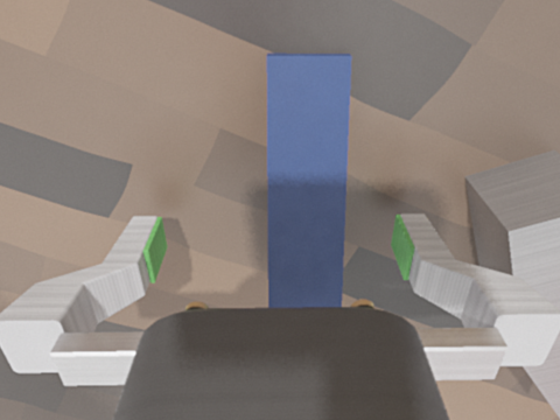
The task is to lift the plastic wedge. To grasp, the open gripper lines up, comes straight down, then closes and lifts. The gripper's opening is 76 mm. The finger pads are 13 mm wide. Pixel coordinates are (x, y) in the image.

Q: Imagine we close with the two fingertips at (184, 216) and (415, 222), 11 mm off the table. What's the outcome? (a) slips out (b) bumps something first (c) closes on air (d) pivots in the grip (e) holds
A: e
